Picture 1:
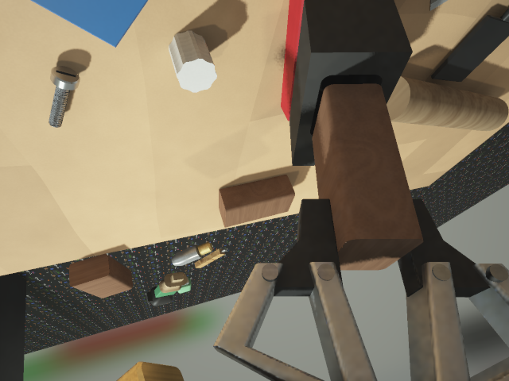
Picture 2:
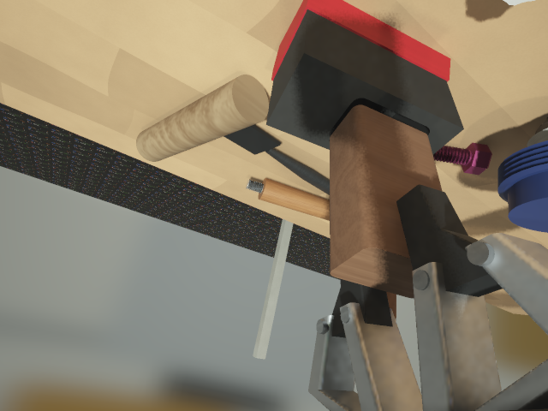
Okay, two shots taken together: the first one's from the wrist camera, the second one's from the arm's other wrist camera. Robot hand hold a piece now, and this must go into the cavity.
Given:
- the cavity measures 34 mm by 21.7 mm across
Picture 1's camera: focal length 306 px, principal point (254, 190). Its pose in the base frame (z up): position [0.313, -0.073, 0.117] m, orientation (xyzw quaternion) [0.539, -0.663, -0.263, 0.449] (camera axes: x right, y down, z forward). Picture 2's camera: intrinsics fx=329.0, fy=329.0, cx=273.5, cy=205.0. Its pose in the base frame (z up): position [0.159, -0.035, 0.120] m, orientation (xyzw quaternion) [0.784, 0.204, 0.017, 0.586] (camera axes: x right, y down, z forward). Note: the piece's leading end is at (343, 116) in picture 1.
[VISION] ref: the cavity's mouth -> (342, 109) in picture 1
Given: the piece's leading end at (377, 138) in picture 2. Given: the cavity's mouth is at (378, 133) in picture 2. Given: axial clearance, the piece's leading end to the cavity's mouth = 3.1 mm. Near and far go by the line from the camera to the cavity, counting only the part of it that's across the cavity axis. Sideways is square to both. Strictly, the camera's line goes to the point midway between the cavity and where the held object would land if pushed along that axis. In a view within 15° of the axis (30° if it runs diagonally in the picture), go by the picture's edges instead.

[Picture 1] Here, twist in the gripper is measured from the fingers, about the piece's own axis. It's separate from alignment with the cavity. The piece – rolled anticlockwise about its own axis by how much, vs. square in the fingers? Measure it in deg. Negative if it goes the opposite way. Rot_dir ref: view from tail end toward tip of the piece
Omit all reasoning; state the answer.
0

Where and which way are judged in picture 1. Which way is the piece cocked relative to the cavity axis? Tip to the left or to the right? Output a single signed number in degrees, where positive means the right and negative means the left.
0

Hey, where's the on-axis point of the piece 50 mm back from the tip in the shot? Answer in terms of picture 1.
(364, 237)

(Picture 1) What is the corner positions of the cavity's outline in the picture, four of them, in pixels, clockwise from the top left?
(322, 75), (385, 74), (357, 136), (308, 136)

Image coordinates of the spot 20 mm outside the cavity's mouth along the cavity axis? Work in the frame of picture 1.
(349, 150)

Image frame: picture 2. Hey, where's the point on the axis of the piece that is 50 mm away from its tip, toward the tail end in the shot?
(392, 256)

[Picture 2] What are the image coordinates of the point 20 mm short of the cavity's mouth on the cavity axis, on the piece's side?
(383, 172)

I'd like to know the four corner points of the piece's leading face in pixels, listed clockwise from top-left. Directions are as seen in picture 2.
(356, 102), (431, 136), (394, 168), (326, 141)

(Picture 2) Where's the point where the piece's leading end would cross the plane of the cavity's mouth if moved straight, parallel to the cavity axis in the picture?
(376, 133)

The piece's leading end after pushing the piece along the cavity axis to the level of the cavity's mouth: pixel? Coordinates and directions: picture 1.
(342, 110)

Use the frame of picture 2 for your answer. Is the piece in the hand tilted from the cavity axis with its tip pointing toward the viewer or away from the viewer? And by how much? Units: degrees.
0 degrees

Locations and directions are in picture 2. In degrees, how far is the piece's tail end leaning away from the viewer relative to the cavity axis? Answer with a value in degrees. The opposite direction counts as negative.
0
